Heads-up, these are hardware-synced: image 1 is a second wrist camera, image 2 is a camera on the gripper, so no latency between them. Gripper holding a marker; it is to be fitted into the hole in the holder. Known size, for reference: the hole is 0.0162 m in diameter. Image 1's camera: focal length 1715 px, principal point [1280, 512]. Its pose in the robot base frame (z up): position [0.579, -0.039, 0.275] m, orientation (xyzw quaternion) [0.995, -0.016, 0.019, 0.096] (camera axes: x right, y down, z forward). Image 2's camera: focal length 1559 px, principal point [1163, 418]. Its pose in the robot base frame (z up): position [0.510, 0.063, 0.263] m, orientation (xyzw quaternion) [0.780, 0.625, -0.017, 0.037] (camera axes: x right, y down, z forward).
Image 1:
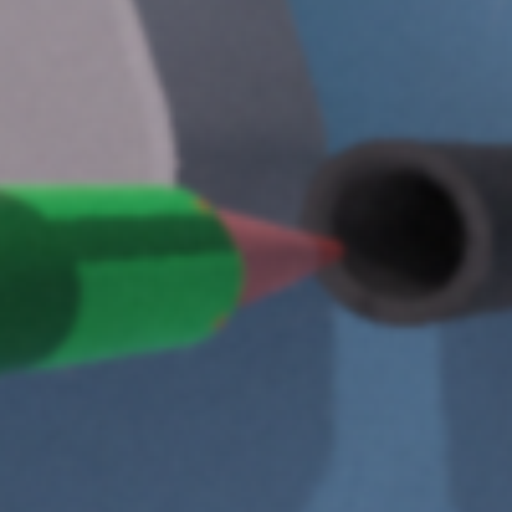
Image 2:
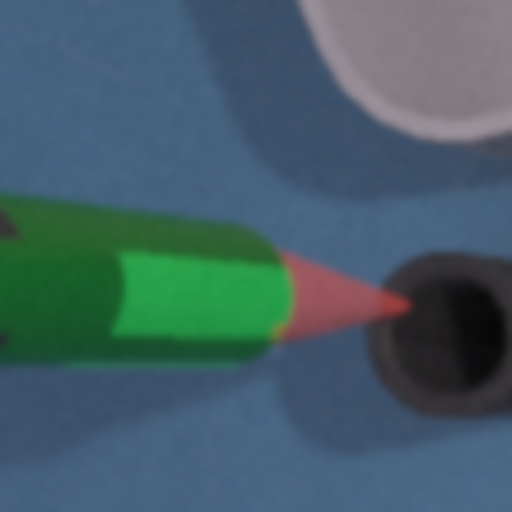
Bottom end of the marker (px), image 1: [337, 251]
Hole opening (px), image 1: [394, 234]
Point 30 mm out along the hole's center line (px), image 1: [257, 244]
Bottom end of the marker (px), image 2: [402, 306]
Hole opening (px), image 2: [445, 335]
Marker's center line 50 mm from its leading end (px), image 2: [113, 287]
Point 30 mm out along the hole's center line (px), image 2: [304, 330]
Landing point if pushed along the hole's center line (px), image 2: [427, 307]
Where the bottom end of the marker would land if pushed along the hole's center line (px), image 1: [361, 248]
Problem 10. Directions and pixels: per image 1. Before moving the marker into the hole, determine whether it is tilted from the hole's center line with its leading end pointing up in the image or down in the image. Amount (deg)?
0°
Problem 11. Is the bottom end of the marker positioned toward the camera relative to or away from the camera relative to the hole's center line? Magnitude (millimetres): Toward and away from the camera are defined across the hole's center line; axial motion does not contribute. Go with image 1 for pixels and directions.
Away, 4 mm
